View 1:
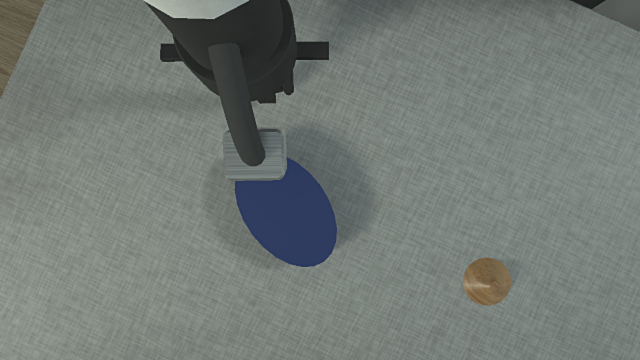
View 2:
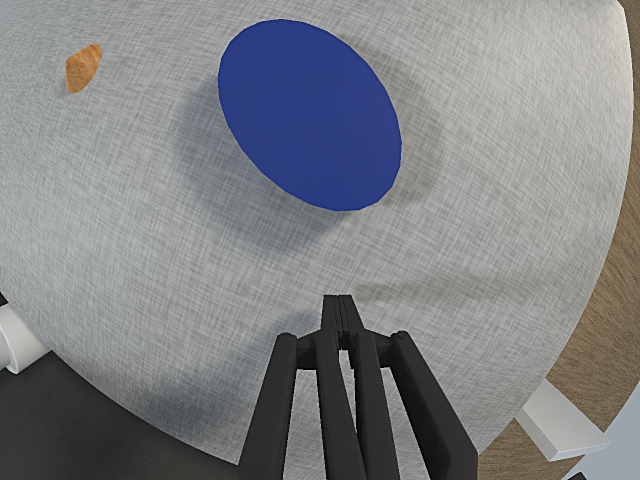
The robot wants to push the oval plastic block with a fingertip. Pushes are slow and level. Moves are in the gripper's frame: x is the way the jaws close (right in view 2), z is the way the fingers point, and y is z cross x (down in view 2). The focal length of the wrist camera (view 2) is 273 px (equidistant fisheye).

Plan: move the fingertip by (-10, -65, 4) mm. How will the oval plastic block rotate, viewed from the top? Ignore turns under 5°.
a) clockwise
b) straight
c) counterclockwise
b

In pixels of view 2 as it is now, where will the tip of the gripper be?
(318, 180)

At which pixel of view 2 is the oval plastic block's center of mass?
(307, 111)

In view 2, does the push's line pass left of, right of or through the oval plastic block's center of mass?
Through it
